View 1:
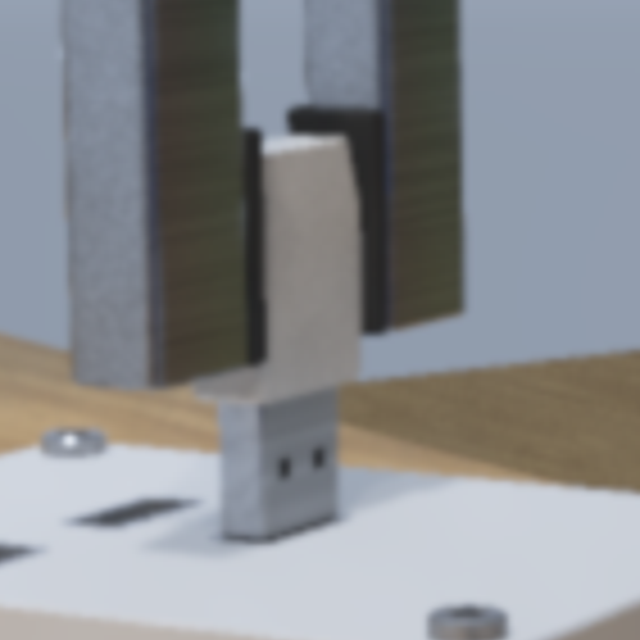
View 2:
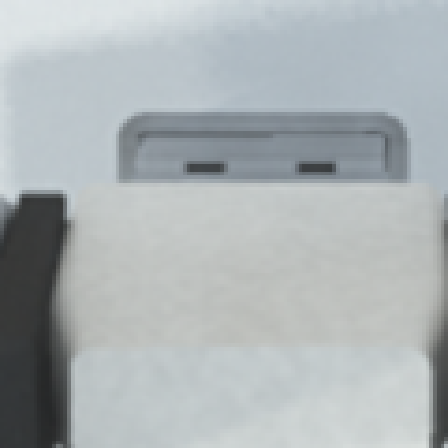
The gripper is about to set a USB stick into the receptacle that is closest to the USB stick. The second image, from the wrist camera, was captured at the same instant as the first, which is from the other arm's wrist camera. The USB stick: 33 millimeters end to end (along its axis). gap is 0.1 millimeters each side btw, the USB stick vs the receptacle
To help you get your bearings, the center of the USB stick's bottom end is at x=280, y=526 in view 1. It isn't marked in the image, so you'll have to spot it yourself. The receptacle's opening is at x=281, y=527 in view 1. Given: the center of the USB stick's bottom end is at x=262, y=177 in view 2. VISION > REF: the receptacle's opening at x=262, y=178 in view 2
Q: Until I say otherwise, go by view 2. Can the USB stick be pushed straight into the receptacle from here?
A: Yes. It's lined up and straight, so push it straight in.
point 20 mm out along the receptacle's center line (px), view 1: x=276, y=298
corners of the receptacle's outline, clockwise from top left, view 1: x=218, y=538, x=297, y=513, x=343, y=517, x=264, y=543
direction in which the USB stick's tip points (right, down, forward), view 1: [0.00, 0.99, 0.14]
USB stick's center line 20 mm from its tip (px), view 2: x=256, y=312
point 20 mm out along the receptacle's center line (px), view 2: x=256, y=312
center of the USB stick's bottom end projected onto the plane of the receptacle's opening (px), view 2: x=262, y=176
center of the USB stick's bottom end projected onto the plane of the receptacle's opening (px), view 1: x=280, y=527

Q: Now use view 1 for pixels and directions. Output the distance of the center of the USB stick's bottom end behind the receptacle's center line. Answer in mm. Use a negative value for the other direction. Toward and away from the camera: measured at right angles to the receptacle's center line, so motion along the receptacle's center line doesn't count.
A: 0.0
